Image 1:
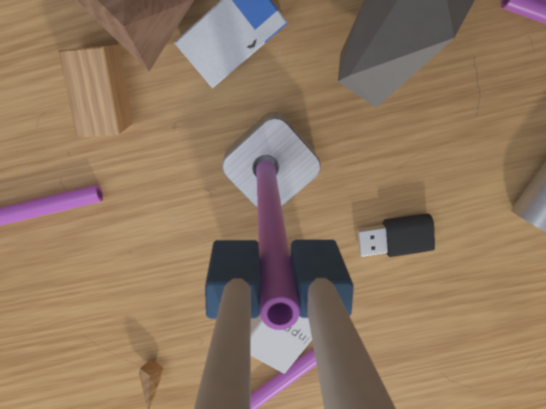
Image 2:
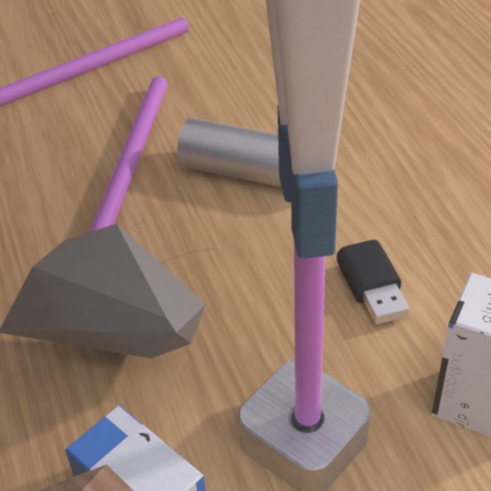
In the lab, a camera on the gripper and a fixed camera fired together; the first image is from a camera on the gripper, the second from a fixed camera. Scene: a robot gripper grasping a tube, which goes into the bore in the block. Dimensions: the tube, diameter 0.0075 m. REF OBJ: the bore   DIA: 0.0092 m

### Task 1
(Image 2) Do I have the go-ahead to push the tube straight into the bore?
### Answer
Yes. It's lined up and straight, so push it straight in.
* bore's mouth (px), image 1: (265, 167)
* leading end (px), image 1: (265, 169)
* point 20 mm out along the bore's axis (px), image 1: (267, 182)
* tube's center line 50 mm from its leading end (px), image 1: (270, 213)
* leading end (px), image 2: (307, 415)
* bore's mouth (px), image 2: (306, 417)
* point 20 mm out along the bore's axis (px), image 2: (307, 376)
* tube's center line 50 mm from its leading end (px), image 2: (309, 303)
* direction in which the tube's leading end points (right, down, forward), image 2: [0.04, 0.70, 0.71]
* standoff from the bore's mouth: 1.3 mm
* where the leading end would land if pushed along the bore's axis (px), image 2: (307, 417)
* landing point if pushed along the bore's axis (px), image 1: (265, 168)
